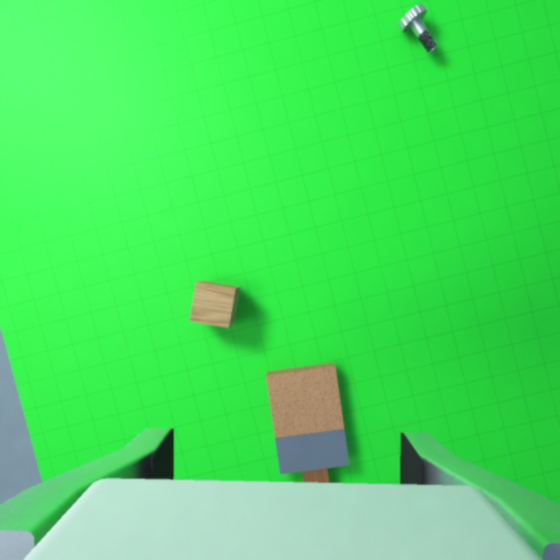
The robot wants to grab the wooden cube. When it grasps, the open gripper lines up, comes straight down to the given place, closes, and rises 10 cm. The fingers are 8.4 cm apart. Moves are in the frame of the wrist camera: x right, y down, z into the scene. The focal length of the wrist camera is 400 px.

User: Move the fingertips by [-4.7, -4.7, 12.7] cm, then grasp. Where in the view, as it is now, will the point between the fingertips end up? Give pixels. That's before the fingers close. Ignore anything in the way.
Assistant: [214, 306]

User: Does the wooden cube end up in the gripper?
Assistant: Yes
